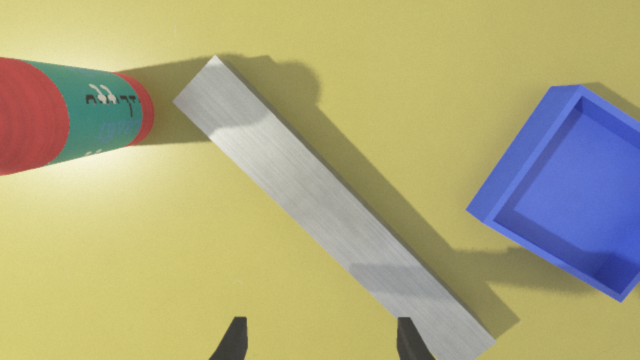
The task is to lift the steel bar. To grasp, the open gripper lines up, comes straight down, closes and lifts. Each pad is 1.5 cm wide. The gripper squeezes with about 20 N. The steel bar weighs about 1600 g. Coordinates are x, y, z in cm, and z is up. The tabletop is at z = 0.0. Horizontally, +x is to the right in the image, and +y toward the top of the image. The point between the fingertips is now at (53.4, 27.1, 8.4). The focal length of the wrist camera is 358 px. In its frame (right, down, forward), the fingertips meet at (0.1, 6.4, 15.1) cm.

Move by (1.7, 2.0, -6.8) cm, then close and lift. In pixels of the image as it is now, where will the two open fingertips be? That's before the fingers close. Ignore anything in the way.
(297, 231) and (403, 231)

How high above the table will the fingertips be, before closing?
1.6 cm

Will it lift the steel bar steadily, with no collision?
No.

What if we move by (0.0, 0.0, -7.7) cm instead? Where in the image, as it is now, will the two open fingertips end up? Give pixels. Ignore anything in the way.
(272, 255) and (372, 255)

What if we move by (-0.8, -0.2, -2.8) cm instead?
(243, 300) and (369, 300)

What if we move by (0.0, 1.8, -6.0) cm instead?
(267, 239) and (377, 239)
